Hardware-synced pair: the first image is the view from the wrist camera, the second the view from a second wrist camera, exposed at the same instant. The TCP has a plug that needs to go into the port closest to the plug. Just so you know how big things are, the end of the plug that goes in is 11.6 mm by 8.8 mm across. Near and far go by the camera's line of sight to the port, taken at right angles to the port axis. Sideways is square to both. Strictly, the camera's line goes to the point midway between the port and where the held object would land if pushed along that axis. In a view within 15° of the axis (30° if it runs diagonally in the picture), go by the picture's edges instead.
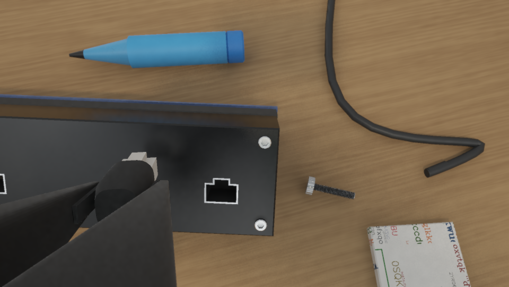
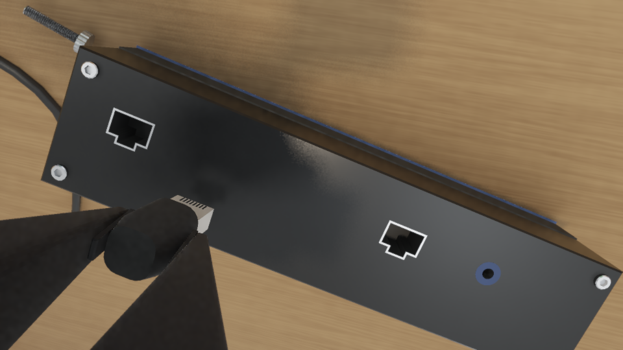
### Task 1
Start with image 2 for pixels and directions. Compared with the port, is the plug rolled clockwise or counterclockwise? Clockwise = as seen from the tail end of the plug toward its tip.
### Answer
counterclockwise
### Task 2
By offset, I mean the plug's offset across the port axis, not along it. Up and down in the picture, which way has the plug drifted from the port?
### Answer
Down
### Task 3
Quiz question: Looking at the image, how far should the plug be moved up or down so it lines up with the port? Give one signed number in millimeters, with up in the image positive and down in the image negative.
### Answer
+23.2 mm
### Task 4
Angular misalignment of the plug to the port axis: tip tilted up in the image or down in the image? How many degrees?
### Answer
down, 4 degrees
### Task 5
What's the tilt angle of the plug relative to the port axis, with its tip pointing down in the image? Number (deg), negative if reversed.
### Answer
+4
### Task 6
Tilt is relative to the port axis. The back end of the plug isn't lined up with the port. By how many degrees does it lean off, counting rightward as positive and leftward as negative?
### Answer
-7°
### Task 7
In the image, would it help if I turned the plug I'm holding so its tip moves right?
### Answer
No
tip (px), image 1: [140, 166]
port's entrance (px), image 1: [221, 193]
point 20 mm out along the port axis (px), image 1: [215, 214]
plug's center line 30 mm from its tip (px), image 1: [122, 199]
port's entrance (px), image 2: [130, 128]
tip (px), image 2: [193, 211]
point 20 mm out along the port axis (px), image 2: [101, 138]
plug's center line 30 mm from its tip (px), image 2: [144, 243]
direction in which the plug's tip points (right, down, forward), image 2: [0.13, -0.17, 0.98]
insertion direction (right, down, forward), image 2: [0.01, -0.23, 0.97]
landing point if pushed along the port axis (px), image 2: [202, 200]
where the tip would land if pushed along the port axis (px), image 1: [149, 158]
